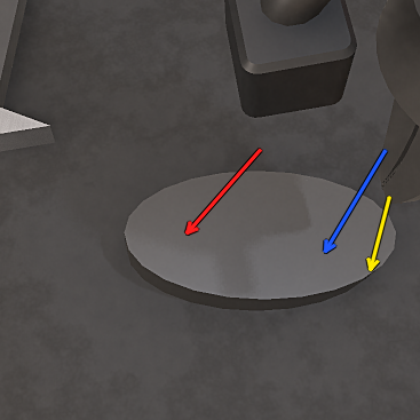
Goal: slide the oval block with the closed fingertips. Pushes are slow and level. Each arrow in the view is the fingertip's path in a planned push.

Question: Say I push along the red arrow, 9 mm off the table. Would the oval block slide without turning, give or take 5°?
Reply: No
